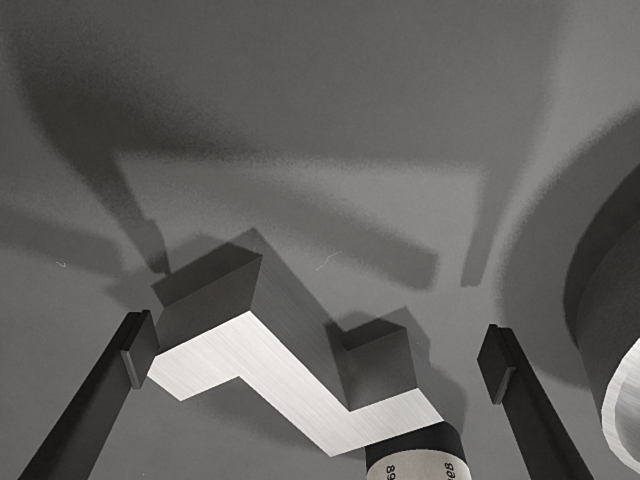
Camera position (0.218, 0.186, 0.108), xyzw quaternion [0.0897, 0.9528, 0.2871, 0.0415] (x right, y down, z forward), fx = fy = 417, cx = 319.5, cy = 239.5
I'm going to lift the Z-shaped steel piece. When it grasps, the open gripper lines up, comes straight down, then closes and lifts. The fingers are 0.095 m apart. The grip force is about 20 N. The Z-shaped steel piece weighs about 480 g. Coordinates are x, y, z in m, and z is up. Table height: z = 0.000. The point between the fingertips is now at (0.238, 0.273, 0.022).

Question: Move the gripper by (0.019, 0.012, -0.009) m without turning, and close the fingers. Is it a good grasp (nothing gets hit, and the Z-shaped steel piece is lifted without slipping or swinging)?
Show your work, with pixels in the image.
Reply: Open fingertips: (126, 338) and (413, 351)
Their height above the table: 0.013 m
Way in: a finger hits the Z-shaped steel piece at (422, 393).
Answer: No
